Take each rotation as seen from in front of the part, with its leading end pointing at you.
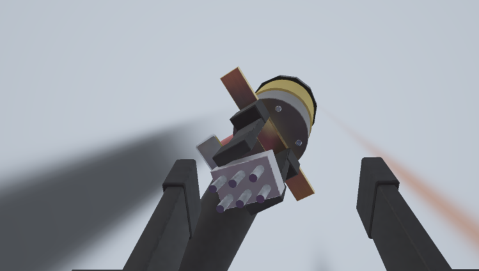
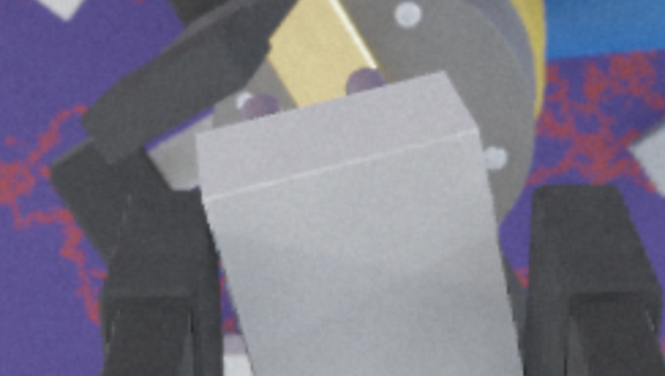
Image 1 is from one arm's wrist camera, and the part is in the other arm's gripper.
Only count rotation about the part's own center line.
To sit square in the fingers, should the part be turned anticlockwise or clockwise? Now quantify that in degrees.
12° anticlockwise
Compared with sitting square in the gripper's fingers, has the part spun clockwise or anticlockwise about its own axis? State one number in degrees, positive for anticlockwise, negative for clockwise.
-12
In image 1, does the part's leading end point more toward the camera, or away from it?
toward
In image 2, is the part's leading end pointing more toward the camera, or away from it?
away
